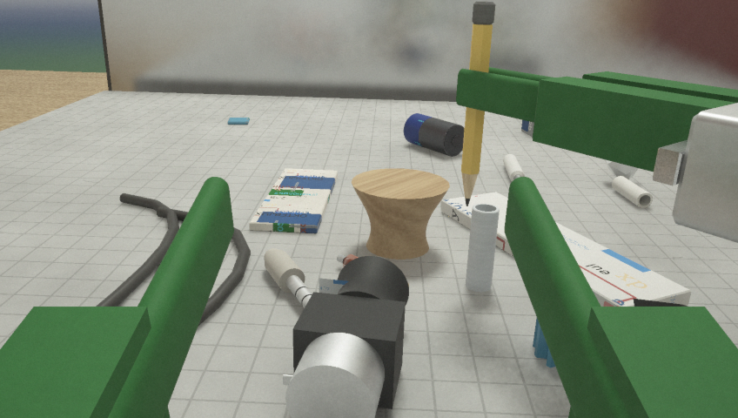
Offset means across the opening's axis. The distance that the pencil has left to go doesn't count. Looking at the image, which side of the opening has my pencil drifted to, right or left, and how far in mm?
Left, 8 mm

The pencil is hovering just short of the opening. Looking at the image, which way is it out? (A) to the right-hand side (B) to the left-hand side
B
